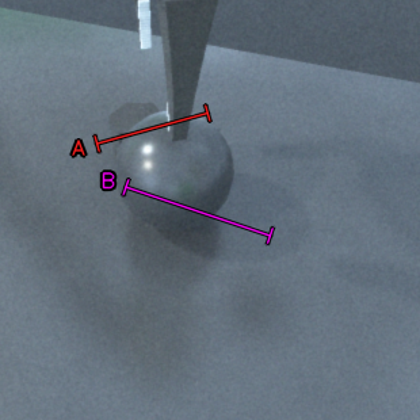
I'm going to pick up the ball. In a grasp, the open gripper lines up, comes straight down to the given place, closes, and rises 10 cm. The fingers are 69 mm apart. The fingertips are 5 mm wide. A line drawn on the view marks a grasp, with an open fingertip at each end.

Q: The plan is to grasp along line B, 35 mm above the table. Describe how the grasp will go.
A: A finger hits the ball on the way in.
